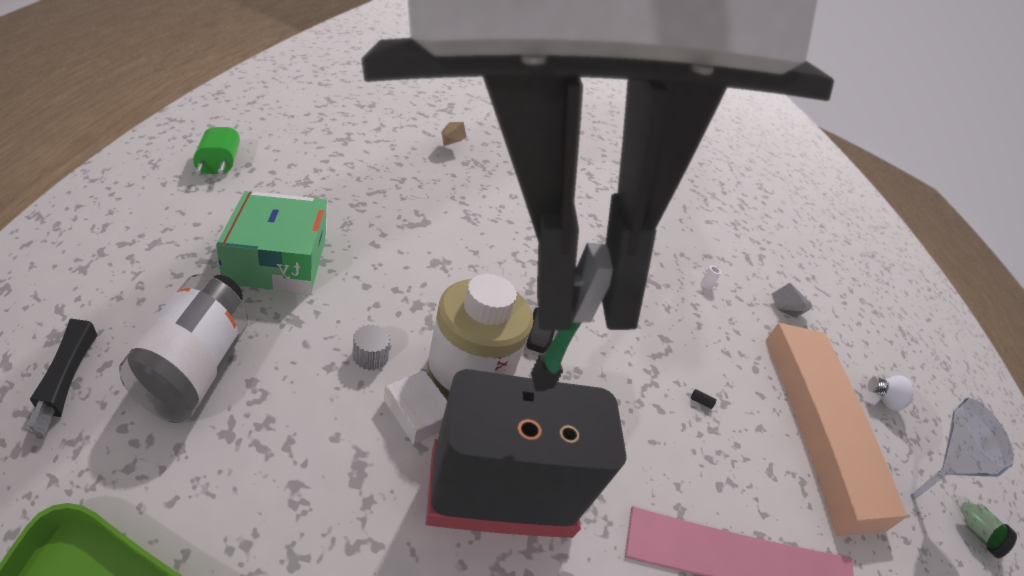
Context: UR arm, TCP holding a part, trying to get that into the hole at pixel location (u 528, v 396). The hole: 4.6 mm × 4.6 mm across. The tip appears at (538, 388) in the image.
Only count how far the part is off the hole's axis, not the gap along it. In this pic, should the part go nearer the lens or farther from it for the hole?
Farther

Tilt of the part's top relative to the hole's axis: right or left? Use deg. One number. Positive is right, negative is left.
1.2

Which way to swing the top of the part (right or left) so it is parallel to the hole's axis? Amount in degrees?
1.2° left

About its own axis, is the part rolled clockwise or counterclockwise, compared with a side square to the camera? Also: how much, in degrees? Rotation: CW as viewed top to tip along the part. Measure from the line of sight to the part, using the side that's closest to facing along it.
Hard to tell from this view: somewhere between 29.0° counterclockwise and 58.0° counterclockwise. I'd look again from closer, or from another side.

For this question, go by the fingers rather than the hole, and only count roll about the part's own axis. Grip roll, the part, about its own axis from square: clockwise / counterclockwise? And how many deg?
Hard to tell from this view: somewhere between 6.0° clockwise and 23.0° counterclockwise. I'd look again from closer, or from another side.

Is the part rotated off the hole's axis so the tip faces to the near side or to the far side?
far side

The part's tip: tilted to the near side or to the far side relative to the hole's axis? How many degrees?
3.2° to the far side

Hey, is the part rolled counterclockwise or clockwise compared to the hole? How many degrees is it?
Can't tell exactly from this view: probably between 3.0° counterclockwise and 32.0° counterclockwise. A closer look or another angle would help.

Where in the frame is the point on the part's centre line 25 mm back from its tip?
(559, 344)

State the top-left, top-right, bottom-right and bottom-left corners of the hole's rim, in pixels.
(522, 391), (533, 392), (534, 401), (522, 400)

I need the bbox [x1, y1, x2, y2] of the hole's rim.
[522, 391, 534, 401]

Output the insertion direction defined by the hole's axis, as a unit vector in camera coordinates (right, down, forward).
[-0.24, 0.74, 0.63]

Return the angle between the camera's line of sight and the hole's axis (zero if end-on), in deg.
40.4

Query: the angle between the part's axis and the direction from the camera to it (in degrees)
38.5

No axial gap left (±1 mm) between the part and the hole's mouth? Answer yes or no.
no

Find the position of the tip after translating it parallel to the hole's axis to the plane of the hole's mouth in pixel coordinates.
(525, 416)
